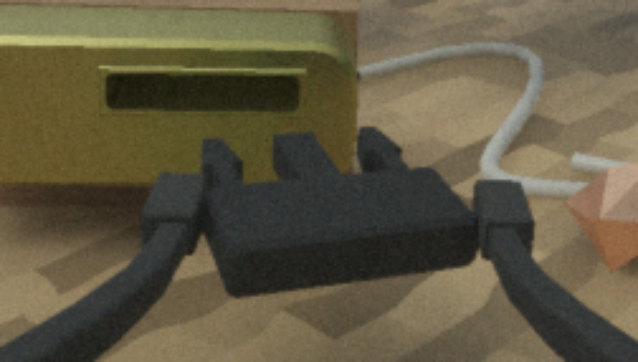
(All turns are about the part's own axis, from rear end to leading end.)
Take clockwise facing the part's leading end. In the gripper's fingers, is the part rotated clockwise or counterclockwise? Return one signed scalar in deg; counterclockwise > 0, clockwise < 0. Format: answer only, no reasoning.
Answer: 2.2
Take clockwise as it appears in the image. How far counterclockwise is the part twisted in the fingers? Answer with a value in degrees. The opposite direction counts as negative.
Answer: -2.2
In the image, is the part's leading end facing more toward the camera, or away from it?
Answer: Away
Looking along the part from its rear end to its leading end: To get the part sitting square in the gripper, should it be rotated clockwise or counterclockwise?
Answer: Counterclockwise
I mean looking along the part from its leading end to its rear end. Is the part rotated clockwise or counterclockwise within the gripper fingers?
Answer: Counterclockwise
